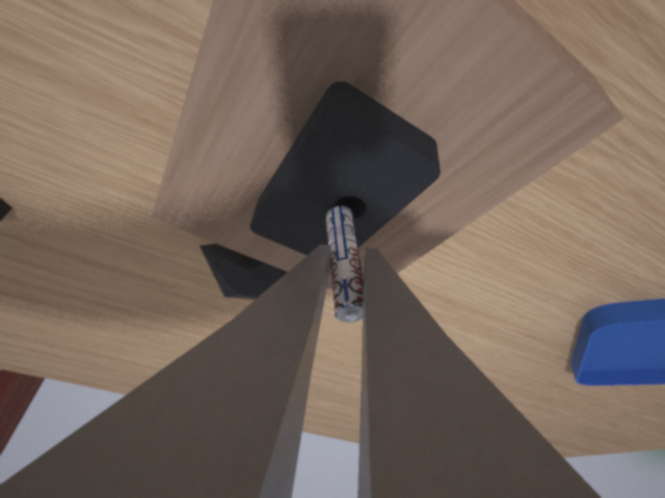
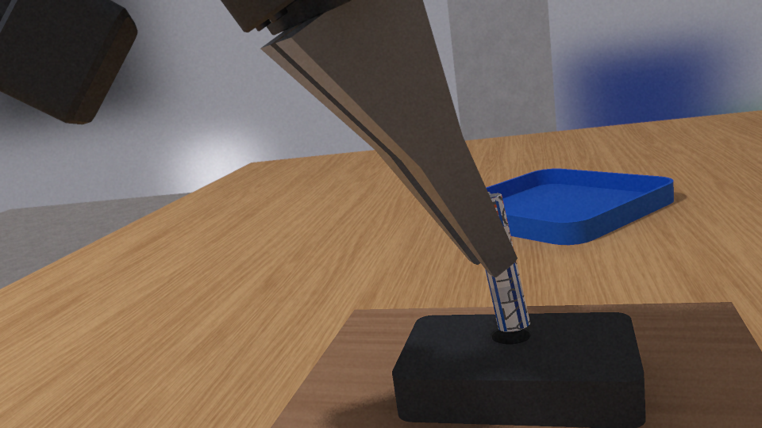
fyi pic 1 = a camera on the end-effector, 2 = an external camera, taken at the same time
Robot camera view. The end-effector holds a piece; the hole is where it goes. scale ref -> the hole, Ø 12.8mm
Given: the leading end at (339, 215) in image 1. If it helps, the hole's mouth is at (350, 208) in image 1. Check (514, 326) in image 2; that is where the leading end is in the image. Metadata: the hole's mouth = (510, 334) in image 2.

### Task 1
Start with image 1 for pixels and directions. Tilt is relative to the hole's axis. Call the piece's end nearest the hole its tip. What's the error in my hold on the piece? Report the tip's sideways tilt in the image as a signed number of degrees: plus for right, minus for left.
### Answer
-9°

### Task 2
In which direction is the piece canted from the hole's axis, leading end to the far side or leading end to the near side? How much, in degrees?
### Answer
4° to the far side

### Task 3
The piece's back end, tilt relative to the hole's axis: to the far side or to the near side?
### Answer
Near side

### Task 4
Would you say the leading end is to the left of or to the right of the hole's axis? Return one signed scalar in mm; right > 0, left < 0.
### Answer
-3.9

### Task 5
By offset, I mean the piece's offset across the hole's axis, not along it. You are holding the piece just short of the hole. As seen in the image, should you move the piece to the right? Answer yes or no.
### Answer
Yes

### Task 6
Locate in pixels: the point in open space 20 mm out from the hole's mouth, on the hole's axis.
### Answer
(346, 248)

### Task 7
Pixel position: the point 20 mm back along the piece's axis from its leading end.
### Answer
(344, 255)

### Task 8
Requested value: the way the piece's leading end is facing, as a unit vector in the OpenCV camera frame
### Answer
[-0.07, -0.75, 0.66]

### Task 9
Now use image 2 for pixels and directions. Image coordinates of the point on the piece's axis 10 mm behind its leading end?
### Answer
(507, 297)

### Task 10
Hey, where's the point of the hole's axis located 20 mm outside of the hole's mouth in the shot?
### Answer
(505, 279)

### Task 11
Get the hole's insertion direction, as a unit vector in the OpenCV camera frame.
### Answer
[0.14, 0.96, 0.25]

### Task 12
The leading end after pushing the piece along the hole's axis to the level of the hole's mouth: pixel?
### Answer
(515, 339)

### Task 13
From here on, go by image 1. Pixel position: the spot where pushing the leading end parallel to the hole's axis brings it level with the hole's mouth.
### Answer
(340, 207)

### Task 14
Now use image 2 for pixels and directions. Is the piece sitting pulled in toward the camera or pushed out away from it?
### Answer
Pulled in toward the camera, 3.6 mm.
